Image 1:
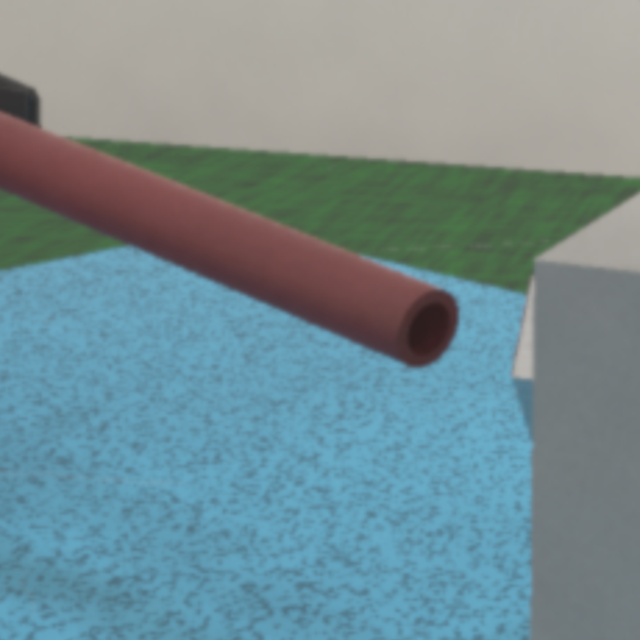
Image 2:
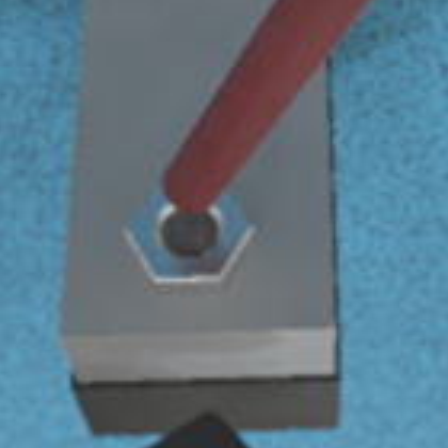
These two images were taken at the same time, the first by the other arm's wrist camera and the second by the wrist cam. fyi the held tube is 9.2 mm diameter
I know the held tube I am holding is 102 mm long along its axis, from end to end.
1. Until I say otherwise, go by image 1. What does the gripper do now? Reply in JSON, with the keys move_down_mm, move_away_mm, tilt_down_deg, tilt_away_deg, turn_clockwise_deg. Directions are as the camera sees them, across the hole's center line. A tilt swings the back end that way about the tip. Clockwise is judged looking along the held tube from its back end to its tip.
{"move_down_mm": 0.1, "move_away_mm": -1.4, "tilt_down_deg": 13, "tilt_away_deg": -16, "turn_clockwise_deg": 0}
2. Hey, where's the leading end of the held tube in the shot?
[429, 329]
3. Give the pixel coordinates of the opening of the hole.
[547, 344]
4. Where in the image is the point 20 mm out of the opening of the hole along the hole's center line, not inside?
[369, 323]
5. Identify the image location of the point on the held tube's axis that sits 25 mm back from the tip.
[266, 261]
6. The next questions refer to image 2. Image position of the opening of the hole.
[189, 228]
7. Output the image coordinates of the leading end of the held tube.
[190, 185]
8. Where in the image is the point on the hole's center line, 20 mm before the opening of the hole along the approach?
[178, 168]
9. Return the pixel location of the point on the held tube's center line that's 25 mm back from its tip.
[235, 122]
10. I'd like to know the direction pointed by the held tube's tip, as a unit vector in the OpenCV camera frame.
[-0.37, 0.39, 0.84]
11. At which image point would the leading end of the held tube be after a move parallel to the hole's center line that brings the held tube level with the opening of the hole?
[197, 226]
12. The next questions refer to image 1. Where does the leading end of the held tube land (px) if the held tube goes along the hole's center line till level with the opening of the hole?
[552, 344]
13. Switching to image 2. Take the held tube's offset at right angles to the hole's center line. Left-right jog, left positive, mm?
1.4 mm
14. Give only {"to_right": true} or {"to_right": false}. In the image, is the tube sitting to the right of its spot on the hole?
{"to_right": true}
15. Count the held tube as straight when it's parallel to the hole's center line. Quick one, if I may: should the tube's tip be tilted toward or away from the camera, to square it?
Toward
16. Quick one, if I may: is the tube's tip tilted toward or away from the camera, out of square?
Away
